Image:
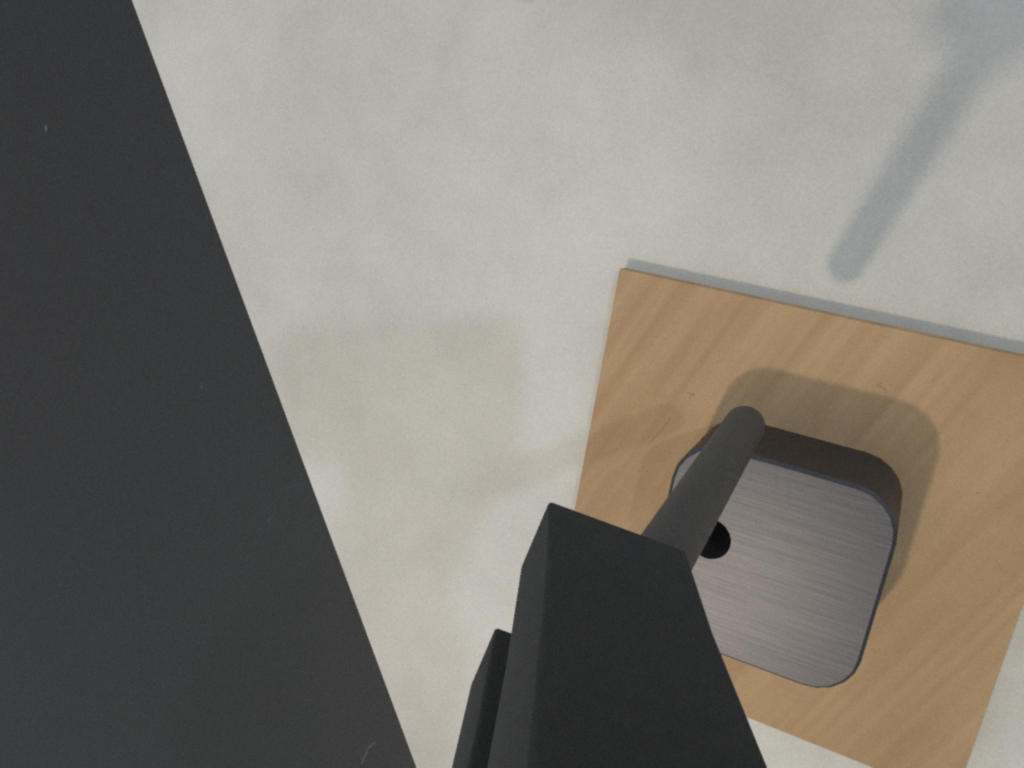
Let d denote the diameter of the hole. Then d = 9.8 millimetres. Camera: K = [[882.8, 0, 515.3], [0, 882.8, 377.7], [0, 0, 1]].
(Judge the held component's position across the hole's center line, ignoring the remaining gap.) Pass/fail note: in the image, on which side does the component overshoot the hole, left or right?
Right

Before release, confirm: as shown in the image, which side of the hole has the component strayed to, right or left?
Right

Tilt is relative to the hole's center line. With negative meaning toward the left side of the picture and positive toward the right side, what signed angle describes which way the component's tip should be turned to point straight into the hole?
+2.4°

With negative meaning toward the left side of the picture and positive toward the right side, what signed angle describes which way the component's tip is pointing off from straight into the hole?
-2.4°

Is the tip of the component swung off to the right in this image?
No.

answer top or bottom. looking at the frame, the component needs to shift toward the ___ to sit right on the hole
bottom
